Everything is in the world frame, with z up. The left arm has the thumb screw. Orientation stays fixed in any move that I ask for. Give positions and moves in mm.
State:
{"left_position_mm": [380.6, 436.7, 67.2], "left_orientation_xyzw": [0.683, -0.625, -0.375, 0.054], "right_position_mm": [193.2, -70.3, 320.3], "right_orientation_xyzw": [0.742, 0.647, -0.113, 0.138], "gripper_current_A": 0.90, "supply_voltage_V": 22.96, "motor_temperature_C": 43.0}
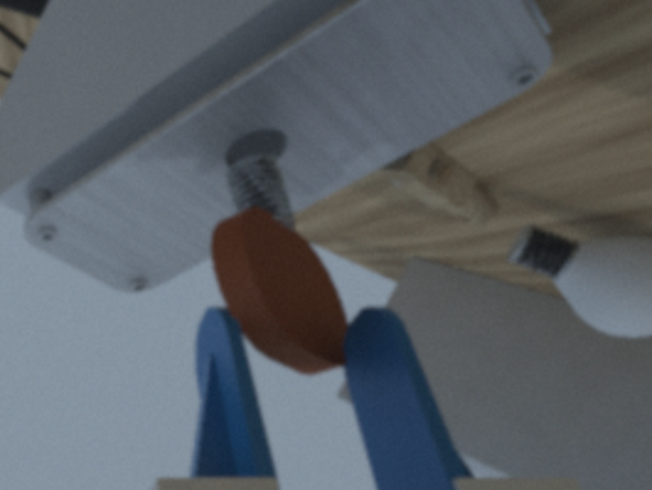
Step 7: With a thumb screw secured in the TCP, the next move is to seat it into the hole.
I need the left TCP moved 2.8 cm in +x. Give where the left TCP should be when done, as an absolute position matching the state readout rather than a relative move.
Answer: [408.6, 436.7, 67.2]
